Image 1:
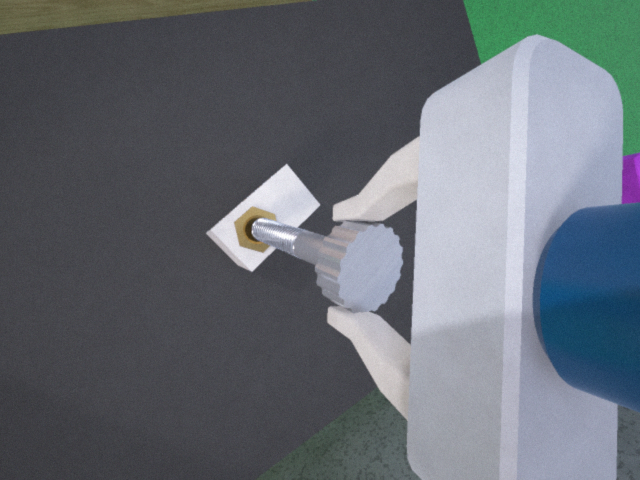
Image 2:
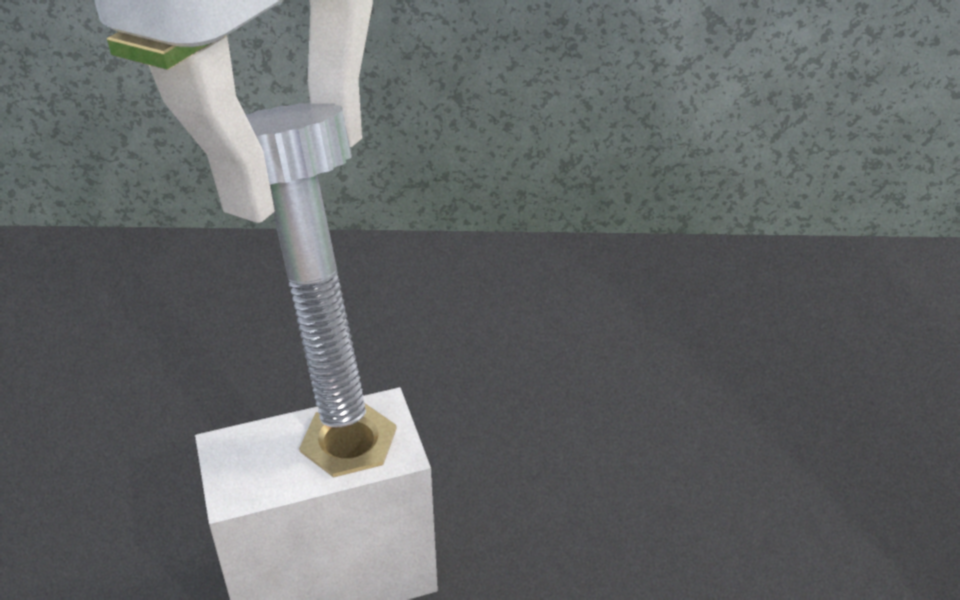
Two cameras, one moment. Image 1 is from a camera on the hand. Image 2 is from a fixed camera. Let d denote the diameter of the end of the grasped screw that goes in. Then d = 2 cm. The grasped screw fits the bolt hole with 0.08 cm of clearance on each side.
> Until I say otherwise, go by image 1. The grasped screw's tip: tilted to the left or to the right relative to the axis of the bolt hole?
Left
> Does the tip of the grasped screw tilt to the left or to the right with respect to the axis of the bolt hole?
Left
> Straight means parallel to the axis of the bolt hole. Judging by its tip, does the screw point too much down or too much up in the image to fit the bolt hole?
up
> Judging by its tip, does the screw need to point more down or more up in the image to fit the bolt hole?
down
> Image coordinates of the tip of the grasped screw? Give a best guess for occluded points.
(262, 229)
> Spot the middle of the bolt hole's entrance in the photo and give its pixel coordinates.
(257, 229)
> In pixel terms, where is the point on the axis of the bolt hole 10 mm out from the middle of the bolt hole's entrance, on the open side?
(260, 229)
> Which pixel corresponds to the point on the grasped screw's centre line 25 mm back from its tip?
(276, 234)
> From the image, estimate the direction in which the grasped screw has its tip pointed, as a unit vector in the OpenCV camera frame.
[-0.60, -0.19, 0.78]
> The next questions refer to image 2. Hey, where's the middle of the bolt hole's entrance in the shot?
(348, 436)
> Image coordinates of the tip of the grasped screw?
(343, 415)
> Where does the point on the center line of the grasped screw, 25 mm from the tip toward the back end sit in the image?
(331, 363)
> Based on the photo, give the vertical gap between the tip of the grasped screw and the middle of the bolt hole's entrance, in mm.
11.9 mm
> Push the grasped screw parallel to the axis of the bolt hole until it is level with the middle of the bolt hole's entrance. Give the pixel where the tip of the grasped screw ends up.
(345, 435)
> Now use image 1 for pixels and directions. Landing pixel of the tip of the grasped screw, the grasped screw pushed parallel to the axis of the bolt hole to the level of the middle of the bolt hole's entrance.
(259, 229)
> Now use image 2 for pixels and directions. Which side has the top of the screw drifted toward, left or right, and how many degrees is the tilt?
Left, 4°
